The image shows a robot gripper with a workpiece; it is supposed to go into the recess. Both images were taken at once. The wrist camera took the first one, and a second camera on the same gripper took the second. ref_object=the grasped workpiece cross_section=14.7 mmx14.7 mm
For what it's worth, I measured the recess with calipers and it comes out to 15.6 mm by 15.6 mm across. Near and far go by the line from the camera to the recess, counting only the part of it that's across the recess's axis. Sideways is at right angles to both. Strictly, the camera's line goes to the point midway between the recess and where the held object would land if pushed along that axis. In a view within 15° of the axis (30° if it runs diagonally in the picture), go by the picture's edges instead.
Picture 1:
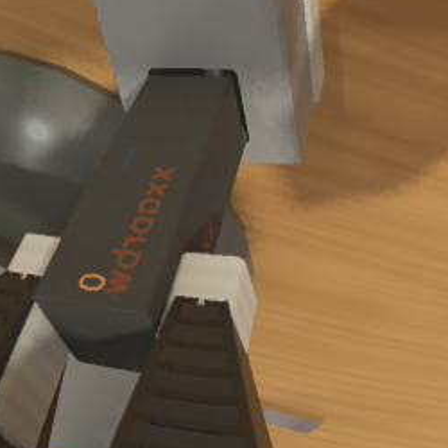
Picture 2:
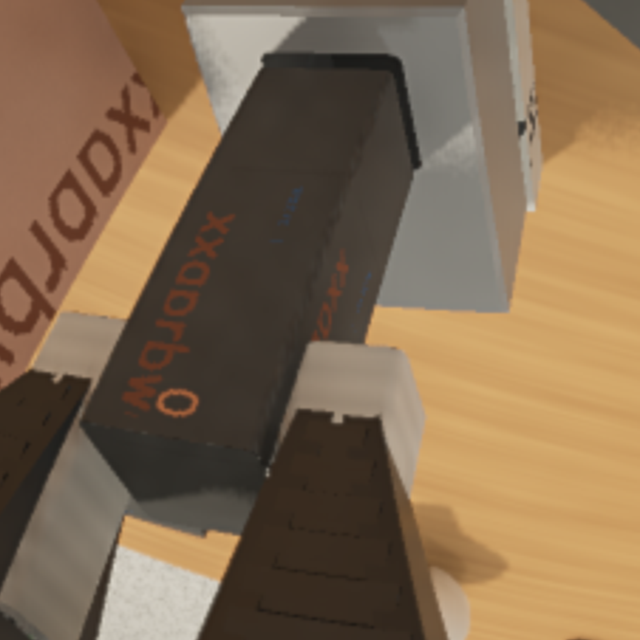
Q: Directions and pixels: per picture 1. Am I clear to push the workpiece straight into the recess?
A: Yes. It's lined up and straight, so guide it straight in.
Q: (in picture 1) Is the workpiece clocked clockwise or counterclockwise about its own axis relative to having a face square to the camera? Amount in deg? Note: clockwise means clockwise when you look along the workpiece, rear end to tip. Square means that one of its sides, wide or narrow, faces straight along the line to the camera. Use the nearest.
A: 29 deg counterclockwise
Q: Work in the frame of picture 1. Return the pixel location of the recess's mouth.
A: (199, 107)
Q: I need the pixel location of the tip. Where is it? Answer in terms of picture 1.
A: (196, 112)
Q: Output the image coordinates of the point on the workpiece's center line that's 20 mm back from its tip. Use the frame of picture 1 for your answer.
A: (160, 199)
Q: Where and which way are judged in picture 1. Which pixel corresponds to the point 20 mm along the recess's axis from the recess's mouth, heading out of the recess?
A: (164, 192)
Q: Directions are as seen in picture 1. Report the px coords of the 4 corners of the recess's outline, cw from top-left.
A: (146, 68), (236, 68), (250, 143), (166, 141)
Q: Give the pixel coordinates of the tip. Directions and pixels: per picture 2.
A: (336, 125)
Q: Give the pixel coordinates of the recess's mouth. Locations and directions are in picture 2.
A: (341, 113)
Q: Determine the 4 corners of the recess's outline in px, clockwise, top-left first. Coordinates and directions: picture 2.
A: (258, 51), (401, 54), (423, 171), (290, 165)
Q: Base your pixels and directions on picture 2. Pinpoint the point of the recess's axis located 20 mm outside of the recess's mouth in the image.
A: (285, 249)
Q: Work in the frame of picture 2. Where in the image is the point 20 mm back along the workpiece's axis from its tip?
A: (279, 265)
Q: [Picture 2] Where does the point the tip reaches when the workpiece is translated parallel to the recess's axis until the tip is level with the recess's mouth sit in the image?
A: (341, 115)
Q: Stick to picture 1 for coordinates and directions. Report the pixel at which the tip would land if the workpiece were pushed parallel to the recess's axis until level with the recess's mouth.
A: (199, 106)
